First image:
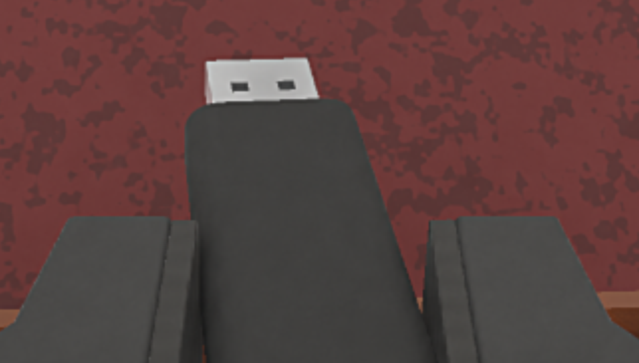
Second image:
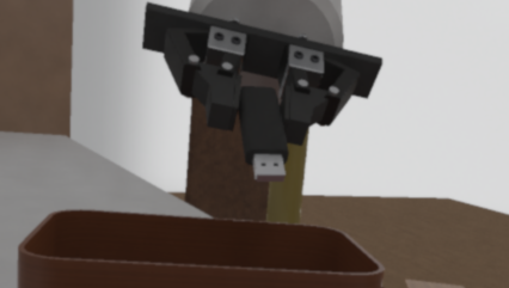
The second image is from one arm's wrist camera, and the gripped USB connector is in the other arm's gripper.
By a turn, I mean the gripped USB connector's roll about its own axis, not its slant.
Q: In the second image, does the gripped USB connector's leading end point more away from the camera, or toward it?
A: Toward

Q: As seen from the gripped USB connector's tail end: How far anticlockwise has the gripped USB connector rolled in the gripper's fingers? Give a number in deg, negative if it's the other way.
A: -4.2
